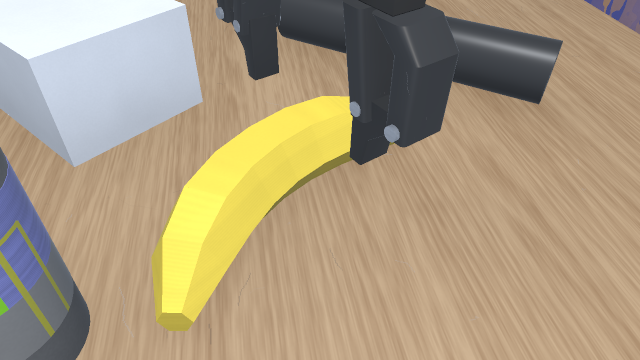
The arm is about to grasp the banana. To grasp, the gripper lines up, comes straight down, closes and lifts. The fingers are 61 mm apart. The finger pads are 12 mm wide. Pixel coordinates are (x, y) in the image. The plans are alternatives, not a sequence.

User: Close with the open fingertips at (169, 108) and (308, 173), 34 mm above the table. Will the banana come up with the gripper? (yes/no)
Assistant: no

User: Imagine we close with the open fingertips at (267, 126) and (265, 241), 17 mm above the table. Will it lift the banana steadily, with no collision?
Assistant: No.
